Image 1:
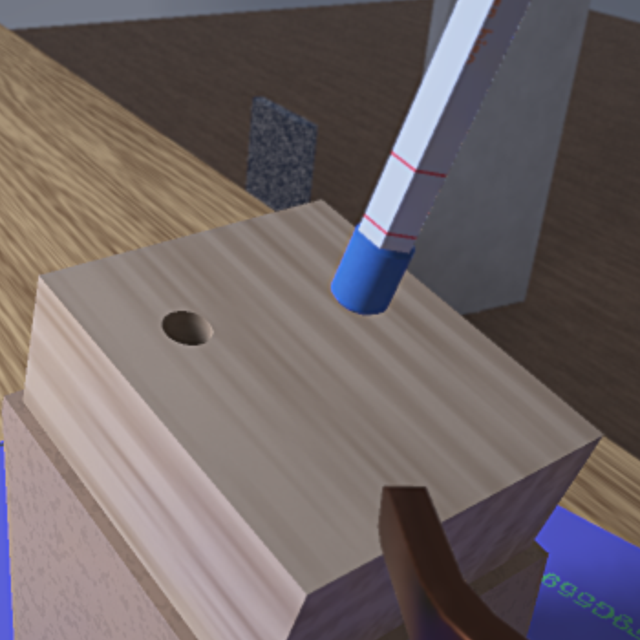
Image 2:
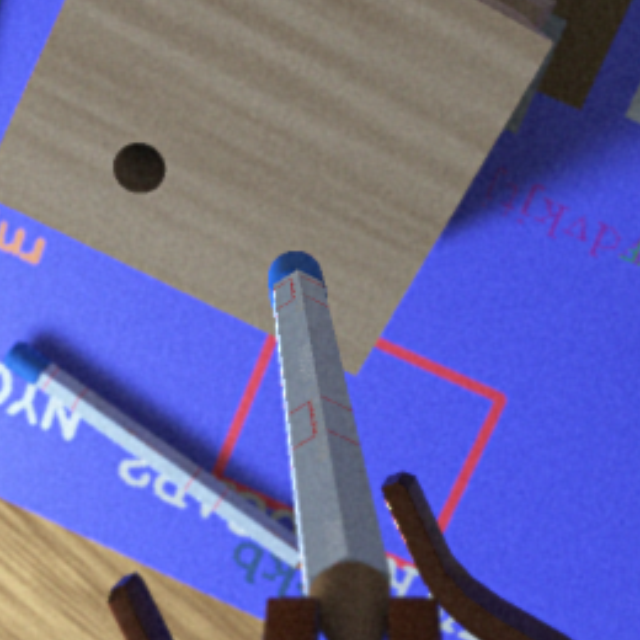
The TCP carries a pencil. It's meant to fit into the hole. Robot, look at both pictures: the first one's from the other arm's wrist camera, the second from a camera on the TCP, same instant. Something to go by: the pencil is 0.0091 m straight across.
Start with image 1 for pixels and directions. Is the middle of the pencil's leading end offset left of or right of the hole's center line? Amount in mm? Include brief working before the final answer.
Leading end at (357, 300), hole at (187, 327)
Gap along the axis ≈ 28.9 mm
Pushed straight in, it lands at (306, 430)
Its miss has a component of 144.6 px right
Scale that way ≈ 5.69 px/mm
Offset = 144.6 / 5.69 = 25.4 mm
Answer: 25.4 mm right
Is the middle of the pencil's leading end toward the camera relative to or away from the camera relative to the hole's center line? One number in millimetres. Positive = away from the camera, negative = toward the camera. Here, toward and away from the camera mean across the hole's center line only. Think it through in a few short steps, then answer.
Image 1: leading end at (357, 300), hole at (187, 327)
Image 2: leading end at (295, 275), hole at (139, 168)
Let g be the gap along the axis, d the offset away from image 1's camera, and s the offset to the right in image 1
s ≈ 25.4 mm
In image 1 it looks 10.5 mm out along the axis: 0.77 g + 0.64 d - 0.06 s = 10.5
In image 2 it looks 6.4 mm out along the axis: 0.28 g - 0.78 d - 0.56 s = 6.4
Solving: g = 29.0 mm, d = -16.0 mm
Answer: -16.0
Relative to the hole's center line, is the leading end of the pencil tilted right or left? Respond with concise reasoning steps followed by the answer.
Leading end at (357, 300)
30 mm back along its center line: (436, 127)
If it were straight, that would be at (424, 127)
The difference has a component of 12.3 px right
At about 7.64 px/mm, that's 12.3 / 7.64 = 1.6 mm
Its rear end leans asin(1.6 / 30) = 3° that way, so its leading end points left
Answer: left
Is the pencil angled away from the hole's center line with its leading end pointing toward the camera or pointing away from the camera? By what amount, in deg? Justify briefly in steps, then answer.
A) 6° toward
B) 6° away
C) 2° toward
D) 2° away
Leading end at (357, 300)
30 mm back along its center line: (436, 127)
If it were straight, that would be at (424, 127)
The difference has a component of 4.0 px away from the camera
At about 3.36 px/mm, that's 4.0 / 3.36 = 1.2 mm
Its rear end leans asin(1.2 / 30) = 2° that way, so its leading end points toward the camera
Answer: C
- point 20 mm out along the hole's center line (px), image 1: (209, 241)
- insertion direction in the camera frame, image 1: [-0.17, 0.76, 0.63]
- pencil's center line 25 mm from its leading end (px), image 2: (302, 322)
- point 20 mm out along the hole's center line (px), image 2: (127, 198)
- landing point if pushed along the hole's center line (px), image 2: (294, 224)
